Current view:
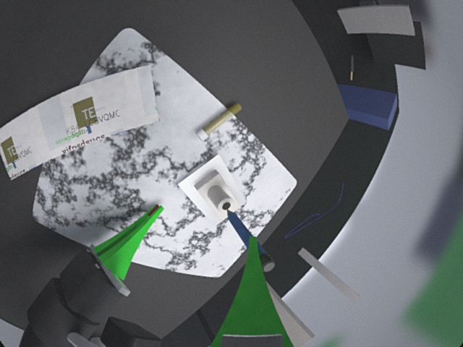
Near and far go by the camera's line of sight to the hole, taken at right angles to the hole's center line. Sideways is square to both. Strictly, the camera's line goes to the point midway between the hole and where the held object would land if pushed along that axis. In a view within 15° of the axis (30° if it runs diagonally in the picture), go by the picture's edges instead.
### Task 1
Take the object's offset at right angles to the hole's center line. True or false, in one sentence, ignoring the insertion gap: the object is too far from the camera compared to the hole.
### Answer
True, it is too far from the camera.

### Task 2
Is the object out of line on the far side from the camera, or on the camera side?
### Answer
On the far side from the camera, 4 mm.

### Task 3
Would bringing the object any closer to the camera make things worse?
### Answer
No

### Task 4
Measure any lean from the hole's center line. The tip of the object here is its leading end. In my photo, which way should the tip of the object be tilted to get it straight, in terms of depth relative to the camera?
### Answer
Toward the camera

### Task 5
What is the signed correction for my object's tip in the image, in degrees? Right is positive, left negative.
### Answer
-2°
